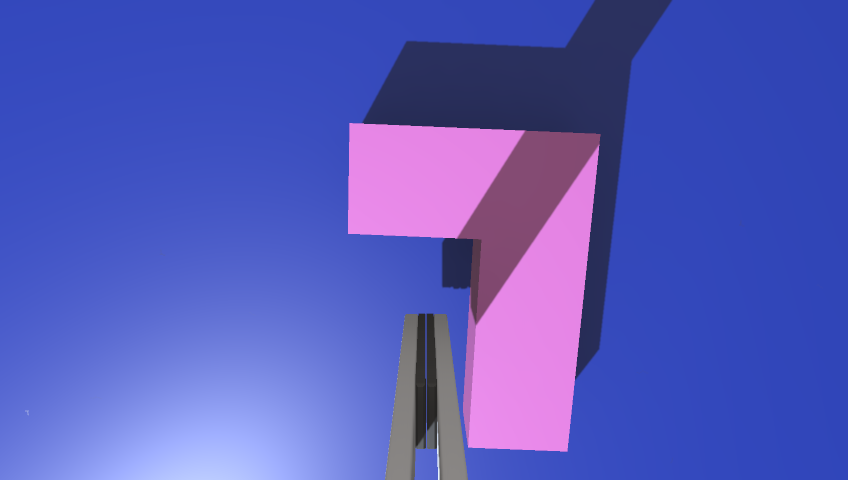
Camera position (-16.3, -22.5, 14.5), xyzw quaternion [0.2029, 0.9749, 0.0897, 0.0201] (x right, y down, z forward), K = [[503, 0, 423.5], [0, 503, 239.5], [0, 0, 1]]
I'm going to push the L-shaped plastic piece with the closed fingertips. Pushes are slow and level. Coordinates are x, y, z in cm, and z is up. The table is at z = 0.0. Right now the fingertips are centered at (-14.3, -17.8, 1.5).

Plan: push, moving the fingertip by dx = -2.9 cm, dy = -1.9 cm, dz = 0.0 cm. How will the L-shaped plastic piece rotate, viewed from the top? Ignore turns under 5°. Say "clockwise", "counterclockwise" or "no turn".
no turn

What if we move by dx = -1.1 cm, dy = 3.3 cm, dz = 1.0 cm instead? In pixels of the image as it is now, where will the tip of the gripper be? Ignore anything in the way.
(515, 447)

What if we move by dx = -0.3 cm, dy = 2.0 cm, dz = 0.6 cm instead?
(464, 405)

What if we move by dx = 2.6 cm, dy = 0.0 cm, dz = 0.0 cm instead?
(340, 372)

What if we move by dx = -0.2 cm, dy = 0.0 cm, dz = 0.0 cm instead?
(431, 334)
